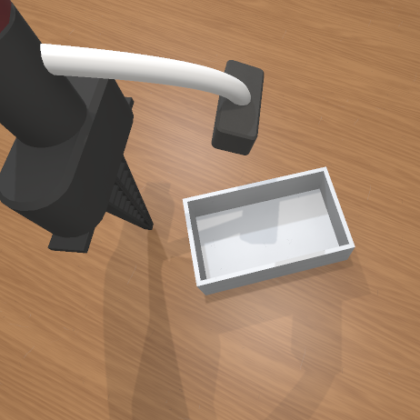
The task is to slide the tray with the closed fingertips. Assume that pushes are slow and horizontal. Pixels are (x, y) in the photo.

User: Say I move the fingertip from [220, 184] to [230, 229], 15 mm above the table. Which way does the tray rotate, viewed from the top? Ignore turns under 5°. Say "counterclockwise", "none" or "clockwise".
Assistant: counterclockwise
